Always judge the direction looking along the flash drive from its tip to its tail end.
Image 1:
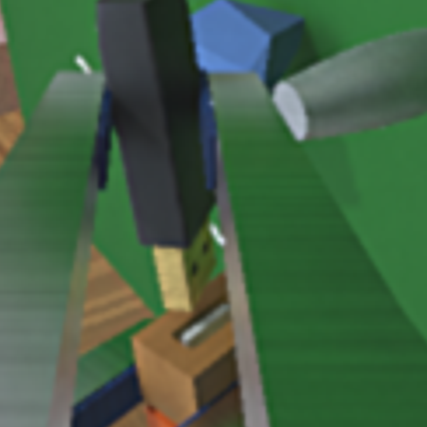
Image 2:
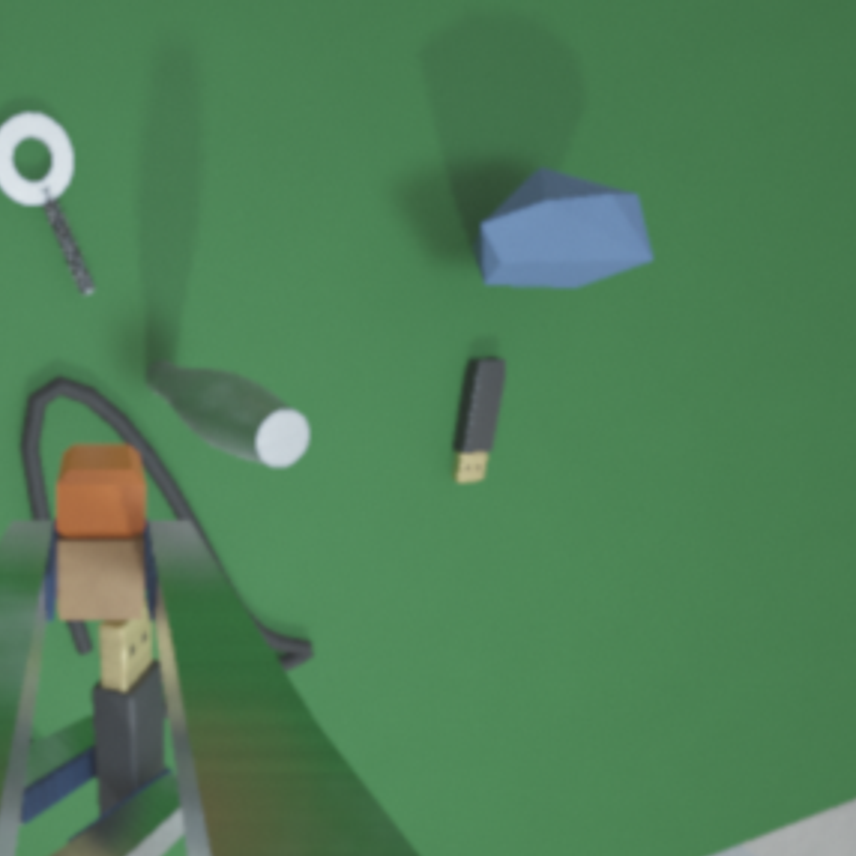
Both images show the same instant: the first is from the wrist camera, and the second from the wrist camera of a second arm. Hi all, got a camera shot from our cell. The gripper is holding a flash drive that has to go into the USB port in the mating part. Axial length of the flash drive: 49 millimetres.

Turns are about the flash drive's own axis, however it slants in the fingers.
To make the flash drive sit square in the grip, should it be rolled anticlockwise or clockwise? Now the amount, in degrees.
22° clockwise
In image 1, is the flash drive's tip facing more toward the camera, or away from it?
away
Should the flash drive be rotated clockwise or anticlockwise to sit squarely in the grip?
clockwise
